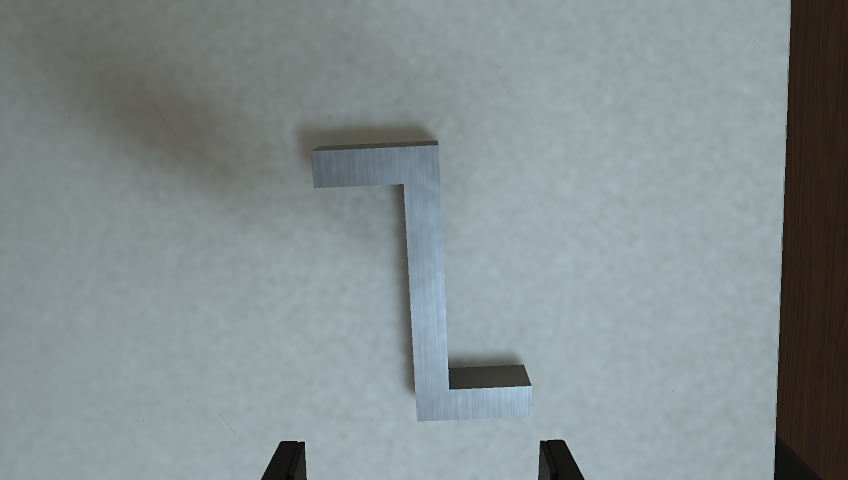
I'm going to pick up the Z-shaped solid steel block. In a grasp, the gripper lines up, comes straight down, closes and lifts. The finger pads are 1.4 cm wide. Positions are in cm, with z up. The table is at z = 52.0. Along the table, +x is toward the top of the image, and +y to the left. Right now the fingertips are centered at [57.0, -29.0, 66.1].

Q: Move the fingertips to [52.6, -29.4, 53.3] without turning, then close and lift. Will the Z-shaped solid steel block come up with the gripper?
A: No.

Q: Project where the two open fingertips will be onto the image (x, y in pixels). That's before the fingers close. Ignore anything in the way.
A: [362, 390] and [498, 390]
